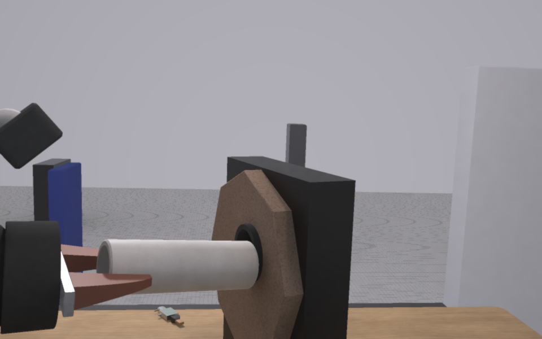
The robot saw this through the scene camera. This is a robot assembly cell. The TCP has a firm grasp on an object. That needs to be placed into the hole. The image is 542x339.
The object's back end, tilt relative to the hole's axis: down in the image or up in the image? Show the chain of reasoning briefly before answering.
Tip at [246, 264]
50 mm back along its center line: [191, 265]
If it were straight, that would be at [188, 271]
The difference has a component of 5.6 px up in the image
At about 1.28 px/mm, that's 5.6 / 1.28 = 4.4 mm
Its back end leans asin(4.4 / 50) = 5° that way, so its tip points down in the image
=> Up
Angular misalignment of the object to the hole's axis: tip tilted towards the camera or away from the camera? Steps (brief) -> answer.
If it were straight, the object would be seen about 68° from end-on
It's seen about 59° from end-on
Its back end leans 68 - 59 = 9° towards the camera, so its tip points away from the camera
=> Away
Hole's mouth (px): [244, 253]
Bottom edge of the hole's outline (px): [247, 277]
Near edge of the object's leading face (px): [258, 263]
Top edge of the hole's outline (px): [242, 229]
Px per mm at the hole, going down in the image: 1.2
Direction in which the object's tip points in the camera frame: [0.83, 0.09, 0.54]
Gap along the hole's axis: 4.6 mm
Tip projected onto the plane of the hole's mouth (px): [251, 264]
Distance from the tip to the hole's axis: 15.8 mm
